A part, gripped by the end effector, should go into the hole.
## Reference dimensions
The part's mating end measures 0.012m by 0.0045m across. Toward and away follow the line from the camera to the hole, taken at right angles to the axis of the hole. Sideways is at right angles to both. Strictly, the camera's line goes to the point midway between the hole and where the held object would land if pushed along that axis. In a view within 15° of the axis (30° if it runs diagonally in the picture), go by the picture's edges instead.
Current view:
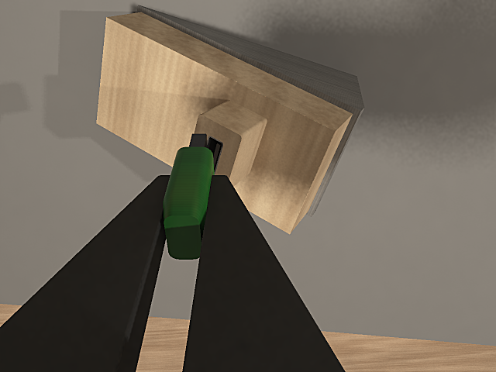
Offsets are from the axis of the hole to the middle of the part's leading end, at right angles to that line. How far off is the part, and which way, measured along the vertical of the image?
3.4 mm toward the top

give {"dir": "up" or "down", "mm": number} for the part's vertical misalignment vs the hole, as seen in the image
{"dir": "up", "mm": 3.4}

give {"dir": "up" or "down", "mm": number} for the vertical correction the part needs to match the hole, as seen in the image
{"dir": "down", "mm": 3.4}

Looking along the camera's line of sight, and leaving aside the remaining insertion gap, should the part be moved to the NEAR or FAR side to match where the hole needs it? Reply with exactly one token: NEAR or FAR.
FAR

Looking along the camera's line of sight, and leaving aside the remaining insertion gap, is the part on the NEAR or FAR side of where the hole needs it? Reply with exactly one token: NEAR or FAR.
NEAR

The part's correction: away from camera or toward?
Away from the camera.

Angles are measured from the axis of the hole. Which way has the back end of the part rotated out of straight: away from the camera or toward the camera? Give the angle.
Toward the camera, 17.1°

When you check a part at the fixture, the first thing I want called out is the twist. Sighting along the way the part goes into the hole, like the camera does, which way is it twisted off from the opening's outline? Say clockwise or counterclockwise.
counterclockwise

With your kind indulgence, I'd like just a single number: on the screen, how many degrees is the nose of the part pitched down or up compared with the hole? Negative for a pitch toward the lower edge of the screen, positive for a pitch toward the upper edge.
+22.4°
